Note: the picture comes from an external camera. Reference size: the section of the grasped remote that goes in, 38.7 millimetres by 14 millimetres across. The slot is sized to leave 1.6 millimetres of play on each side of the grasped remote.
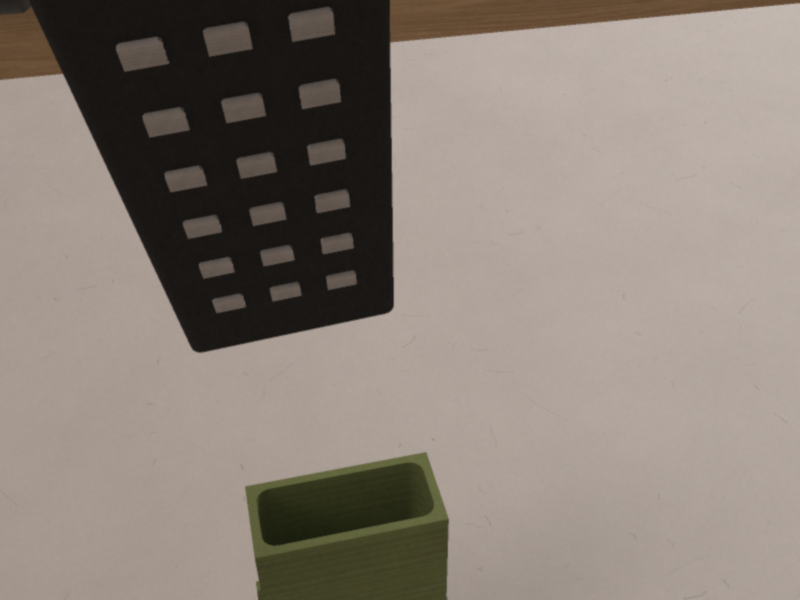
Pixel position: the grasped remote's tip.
(288, 301)

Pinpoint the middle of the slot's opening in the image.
(344, 502)

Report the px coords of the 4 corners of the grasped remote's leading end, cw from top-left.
(182, 290), (380, 250), (396, 312), (191, 355)

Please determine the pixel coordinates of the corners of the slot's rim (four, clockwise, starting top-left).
(254, 491), (420, 459), (437, 513), (262, 548)

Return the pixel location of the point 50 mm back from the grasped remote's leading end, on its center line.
(251, 137)

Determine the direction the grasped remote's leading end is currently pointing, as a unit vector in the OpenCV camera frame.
[0.00, 0.47, 0.88]

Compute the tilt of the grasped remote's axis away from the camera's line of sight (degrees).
29°

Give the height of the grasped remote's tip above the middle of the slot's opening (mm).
68.9 mm

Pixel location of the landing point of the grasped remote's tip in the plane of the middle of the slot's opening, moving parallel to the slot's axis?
(315, 525)

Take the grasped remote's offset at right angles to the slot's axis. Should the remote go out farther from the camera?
Yes

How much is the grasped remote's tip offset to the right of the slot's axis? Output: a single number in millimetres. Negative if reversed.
-7.6

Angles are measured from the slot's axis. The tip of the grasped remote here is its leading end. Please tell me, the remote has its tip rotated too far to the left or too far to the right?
Too far to the right.

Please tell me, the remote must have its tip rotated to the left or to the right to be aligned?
To the left.

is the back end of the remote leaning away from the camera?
no

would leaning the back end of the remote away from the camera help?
yes
